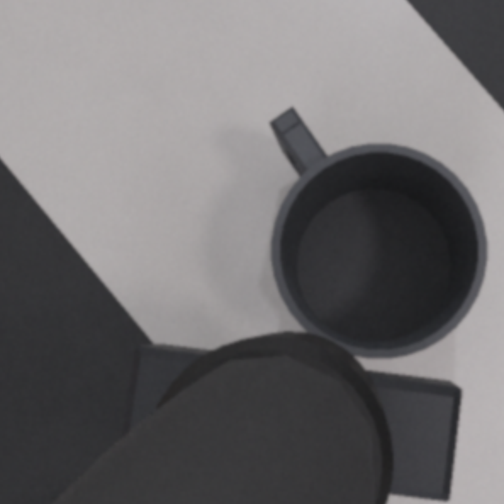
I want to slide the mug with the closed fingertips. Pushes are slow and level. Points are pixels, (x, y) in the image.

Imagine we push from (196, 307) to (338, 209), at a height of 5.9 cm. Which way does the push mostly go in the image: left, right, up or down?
right

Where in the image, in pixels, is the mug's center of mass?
(368, 249)

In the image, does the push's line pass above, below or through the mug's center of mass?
Above it

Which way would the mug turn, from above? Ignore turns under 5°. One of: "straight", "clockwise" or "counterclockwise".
clockwise
